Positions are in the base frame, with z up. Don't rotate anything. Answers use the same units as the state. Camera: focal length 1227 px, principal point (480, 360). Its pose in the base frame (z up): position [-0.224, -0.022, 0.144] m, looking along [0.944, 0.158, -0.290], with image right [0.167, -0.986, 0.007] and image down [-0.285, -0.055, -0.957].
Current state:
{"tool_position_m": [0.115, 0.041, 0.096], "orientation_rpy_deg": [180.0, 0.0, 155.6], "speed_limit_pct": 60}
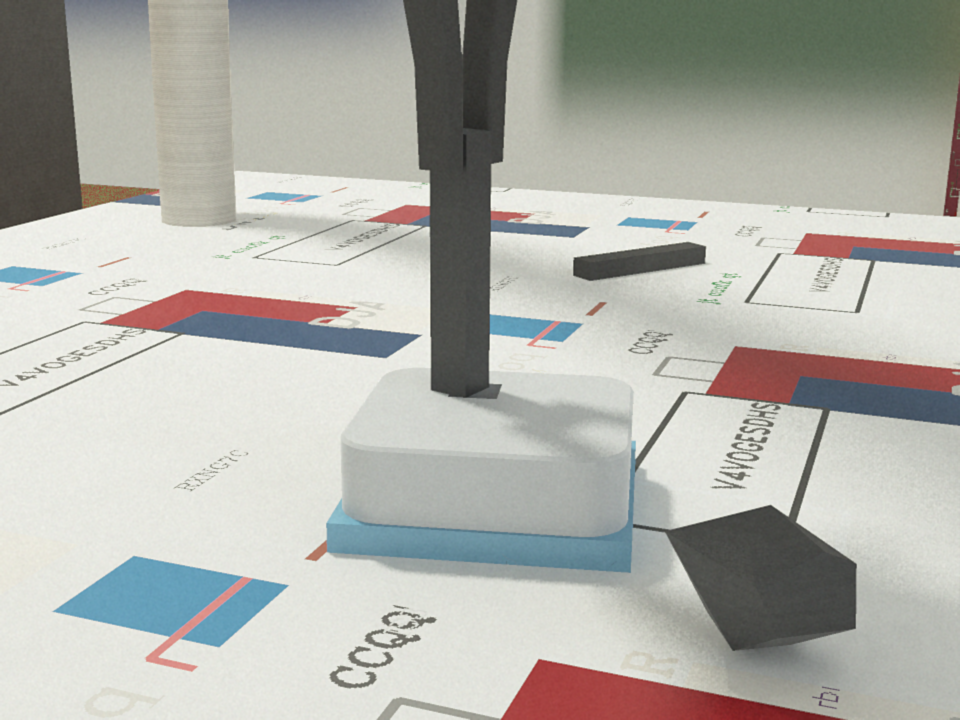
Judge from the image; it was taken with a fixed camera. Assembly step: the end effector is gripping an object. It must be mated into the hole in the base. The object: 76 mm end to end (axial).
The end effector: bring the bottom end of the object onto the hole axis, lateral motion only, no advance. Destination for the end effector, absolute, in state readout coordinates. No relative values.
[0.115, 0.036, 0.096]
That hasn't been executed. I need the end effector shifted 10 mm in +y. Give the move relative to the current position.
[0.000, 0.010, 0.000]
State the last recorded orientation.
[180.0, 0.0, 155.6]
